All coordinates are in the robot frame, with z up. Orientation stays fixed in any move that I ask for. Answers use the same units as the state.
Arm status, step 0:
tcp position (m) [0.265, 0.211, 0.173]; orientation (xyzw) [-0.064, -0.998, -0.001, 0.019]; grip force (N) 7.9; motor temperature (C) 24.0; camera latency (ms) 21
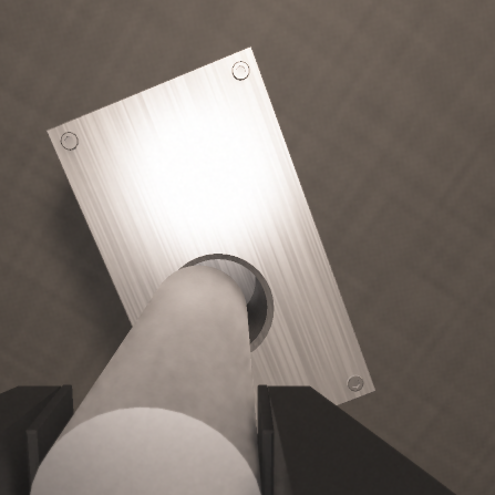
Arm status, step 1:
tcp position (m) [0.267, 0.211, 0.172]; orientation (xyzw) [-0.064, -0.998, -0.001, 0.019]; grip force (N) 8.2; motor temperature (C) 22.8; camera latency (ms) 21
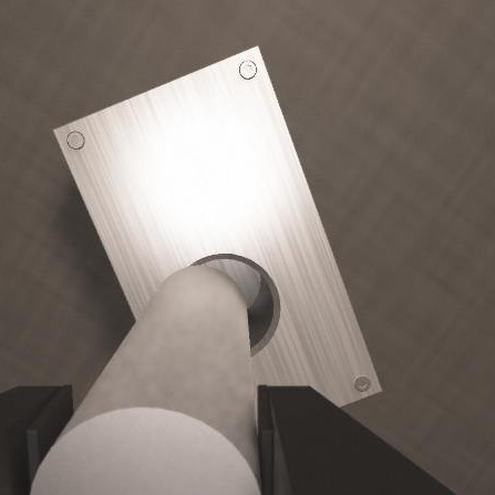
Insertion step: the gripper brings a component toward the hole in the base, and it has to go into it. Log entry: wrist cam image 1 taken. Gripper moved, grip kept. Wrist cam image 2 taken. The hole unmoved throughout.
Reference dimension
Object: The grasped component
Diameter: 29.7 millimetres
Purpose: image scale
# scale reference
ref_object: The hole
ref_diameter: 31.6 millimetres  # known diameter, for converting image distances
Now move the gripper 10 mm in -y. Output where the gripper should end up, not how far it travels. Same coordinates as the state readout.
[0.267, 0.201, 0.172]
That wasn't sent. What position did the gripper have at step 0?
[0.265, 0.211, 0.173]
